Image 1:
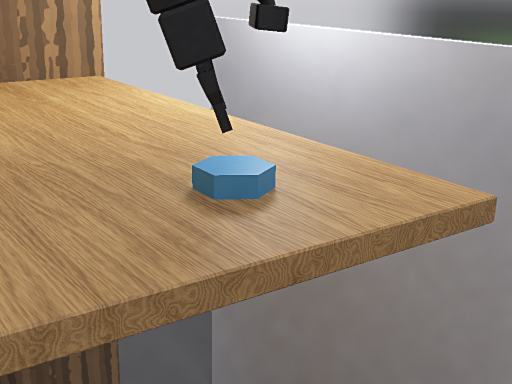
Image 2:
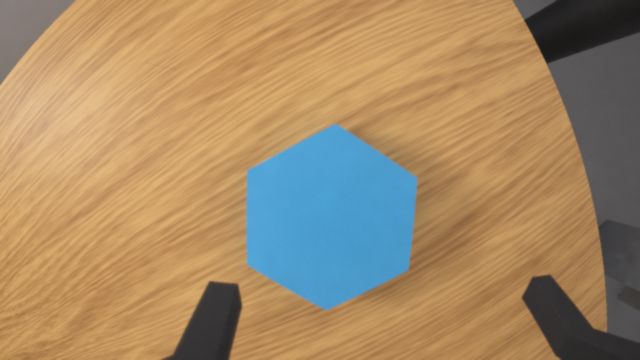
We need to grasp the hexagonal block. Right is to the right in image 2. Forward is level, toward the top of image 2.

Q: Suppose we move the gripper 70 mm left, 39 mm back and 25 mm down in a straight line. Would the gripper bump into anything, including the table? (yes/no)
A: no
